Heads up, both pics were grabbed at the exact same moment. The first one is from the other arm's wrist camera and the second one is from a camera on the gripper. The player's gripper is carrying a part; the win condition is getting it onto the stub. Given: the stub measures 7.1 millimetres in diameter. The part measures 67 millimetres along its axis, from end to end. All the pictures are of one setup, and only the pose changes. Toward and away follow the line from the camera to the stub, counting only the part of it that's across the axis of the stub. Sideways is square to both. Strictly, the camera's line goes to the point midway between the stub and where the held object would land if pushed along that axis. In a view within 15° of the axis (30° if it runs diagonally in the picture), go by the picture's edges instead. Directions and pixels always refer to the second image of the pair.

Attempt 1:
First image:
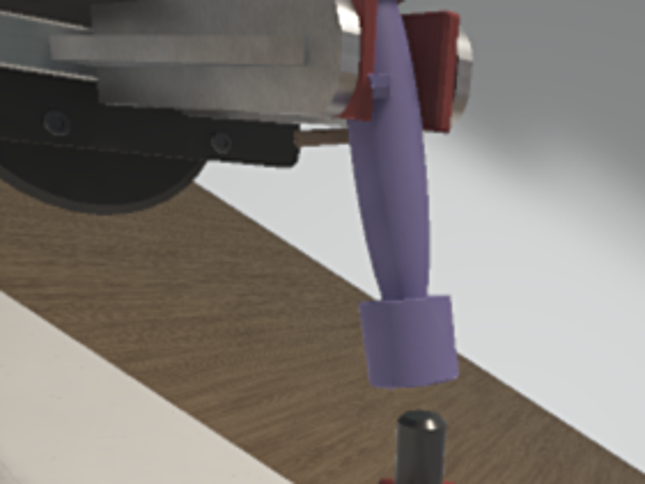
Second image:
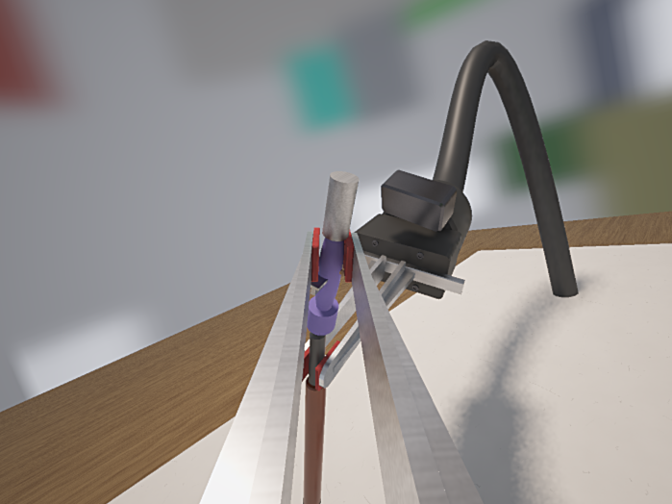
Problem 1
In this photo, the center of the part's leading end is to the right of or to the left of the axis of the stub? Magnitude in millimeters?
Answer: Right, 1 mm
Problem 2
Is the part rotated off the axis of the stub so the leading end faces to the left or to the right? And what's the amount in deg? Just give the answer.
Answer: Left, 5 degrees
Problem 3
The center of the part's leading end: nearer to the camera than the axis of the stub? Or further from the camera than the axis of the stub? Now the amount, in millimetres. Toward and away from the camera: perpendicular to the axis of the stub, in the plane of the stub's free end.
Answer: Nearer, 1 mm
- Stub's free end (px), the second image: (317, 332)
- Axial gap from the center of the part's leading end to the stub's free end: 5 mm

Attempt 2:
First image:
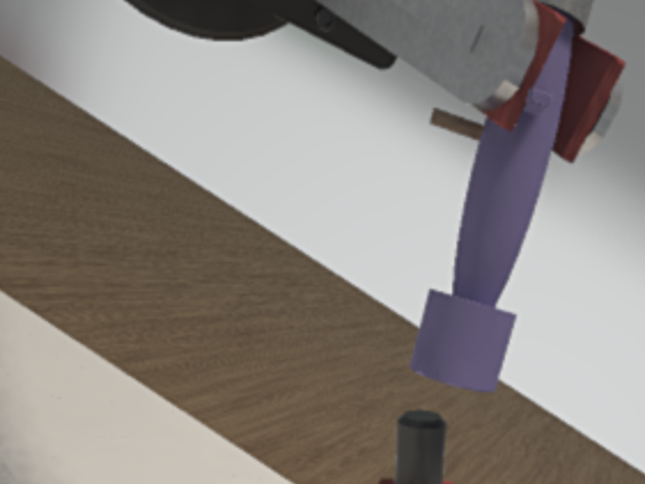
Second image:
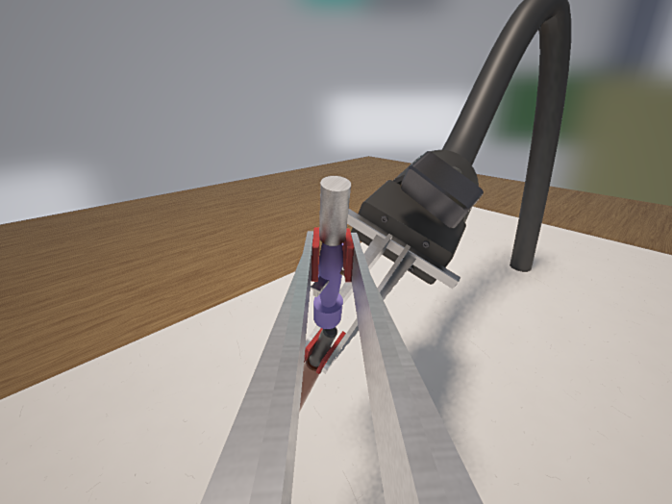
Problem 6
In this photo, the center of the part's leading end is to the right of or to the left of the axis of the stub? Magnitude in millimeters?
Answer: Left, 4 mm
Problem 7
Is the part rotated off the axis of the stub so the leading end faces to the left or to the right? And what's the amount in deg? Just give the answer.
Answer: Right, 12 degrees
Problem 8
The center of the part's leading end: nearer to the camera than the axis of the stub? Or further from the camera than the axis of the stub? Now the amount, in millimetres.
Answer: Further, 1 mm
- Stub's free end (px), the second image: (330, 329)
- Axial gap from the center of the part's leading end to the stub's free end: 5 mm

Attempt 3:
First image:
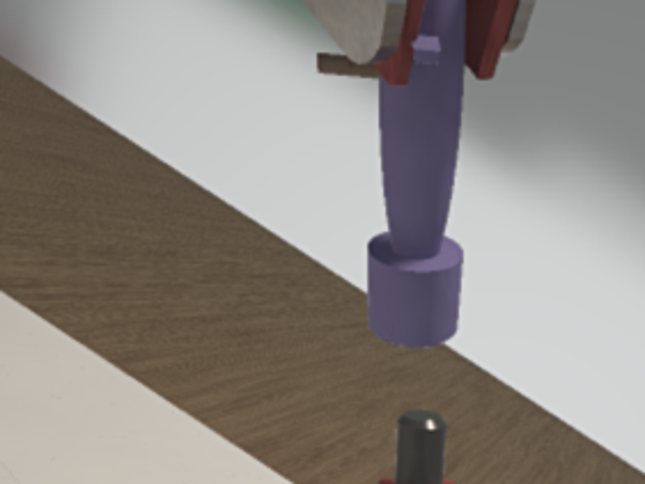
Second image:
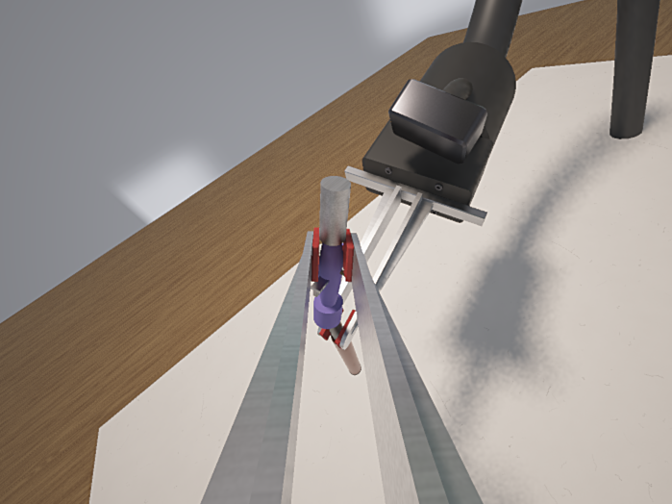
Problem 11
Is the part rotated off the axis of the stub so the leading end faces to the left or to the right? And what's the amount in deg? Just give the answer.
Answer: Left, 17 degrees
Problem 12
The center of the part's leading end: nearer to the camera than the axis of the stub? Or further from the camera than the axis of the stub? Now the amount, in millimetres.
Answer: Nearer, 3 mm
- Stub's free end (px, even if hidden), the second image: (331, 318)
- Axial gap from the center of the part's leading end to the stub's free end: 12 mm

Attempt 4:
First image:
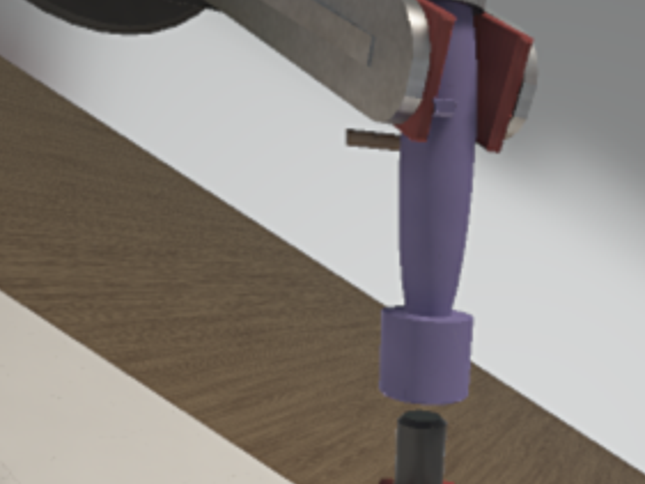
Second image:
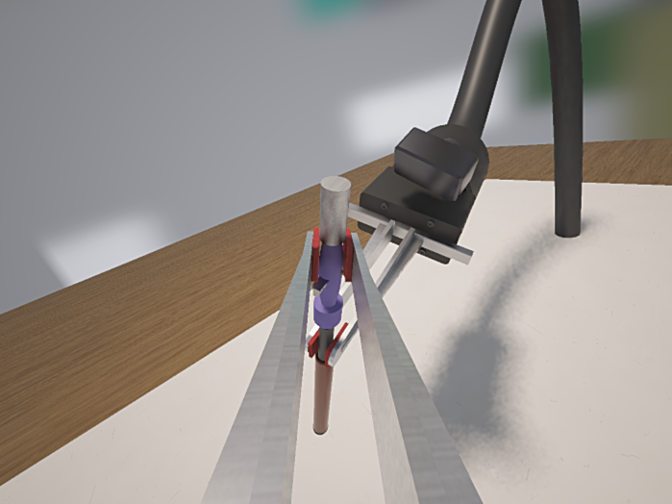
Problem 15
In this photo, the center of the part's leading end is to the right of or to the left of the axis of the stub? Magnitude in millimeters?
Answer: 0 mm
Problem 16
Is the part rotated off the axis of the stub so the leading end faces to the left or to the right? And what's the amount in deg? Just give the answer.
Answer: 0 degrees
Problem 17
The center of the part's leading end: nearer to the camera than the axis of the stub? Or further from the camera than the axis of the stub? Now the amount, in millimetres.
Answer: 0 mm
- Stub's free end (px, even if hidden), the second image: (327, 321)
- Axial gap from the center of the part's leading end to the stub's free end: 3 mm

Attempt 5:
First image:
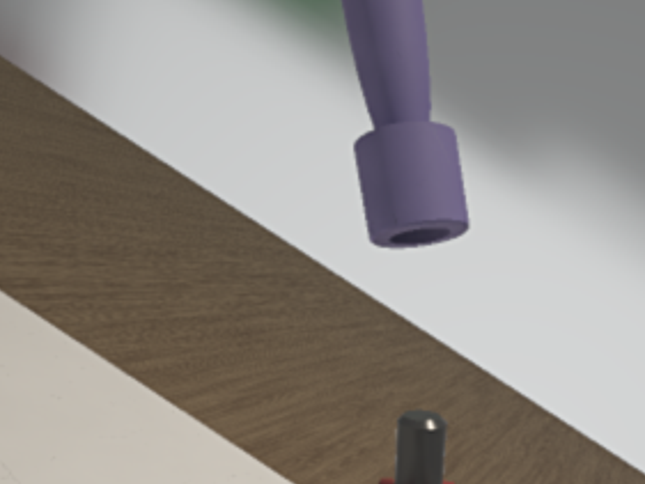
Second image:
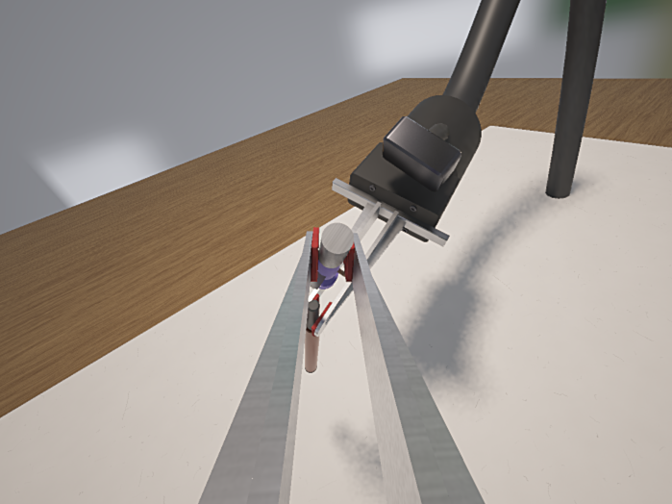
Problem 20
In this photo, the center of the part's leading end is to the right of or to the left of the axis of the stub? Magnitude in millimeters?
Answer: Right, 4 mm
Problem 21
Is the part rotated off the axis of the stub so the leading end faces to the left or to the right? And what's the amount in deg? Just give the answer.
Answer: Left, 2 degrees
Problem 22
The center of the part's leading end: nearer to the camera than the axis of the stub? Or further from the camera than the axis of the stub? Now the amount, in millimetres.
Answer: Further, 4 mm
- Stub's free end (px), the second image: (313, 305)
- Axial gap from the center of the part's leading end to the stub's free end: 24 mm
